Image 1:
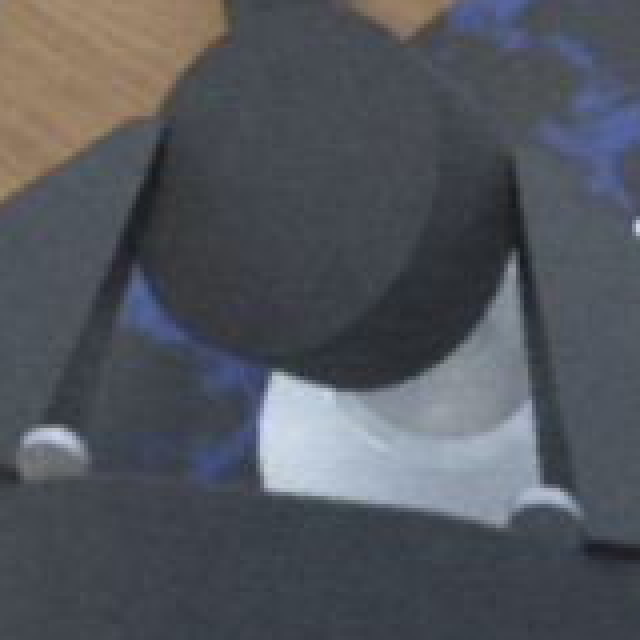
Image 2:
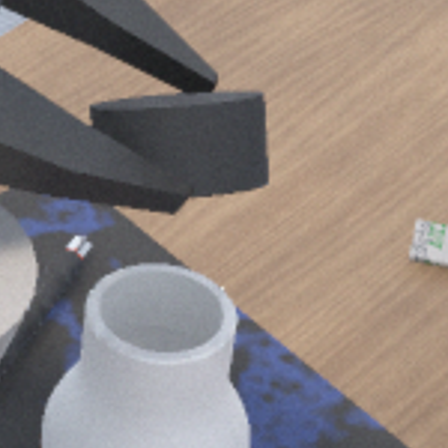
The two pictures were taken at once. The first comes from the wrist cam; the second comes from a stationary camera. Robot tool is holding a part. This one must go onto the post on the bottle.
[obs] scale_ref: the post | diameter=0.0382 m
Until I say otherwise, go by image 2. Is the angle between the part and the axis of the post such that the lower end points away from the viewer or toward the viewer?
toward
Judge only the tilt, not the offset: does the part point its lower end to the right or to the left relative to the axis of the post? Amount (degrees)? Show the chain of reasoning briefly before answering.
Lower end at (181, 188)
20 mm back along its center line: (177, 108)
If it were straight, that would be at (190, 123)
The difference has a component of 15.0 px to the left
At about 4.14 px/mm, that's 15.0 / 4.14 = 3.6 mm
Its top leans asin(3.6 / 20) = 10° that way, so its lower end points to the right
=> right, 10°
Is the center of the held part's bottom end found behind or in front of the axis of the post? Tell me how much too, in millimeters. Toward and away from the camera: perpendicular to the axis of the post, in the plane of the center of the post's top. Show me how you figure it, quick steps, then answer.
Image 2: lower end at (181, 188), post at (161, 310)
Image 1: lower end at (363, 219), post at (436, 332)
Let g be the gap along the axis, d the offset away from image 2's camera, and s the offset to the right in image 2
s ≈ 1.3 mm
In image 2 it looks 30.7 mm out along the axis: 0.75 g + 0.66 d = 30.7
In image 1 it looks -11.9 mm across the axis (right is positive): -0.97 d - 0.23 s = -11.9
Solving: g = 30.4 mm, d = 12.0 mm
=> behind, 12.0 mm
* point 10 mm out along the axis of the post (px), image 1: (442, 301)
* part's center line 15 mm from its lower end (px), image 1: (304, 185)
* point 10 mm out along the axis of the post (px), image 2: (164, 280)
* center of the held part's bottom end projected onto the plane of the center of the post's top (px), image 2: (170, 281)
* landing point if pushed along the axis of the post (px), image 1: (355, 320)
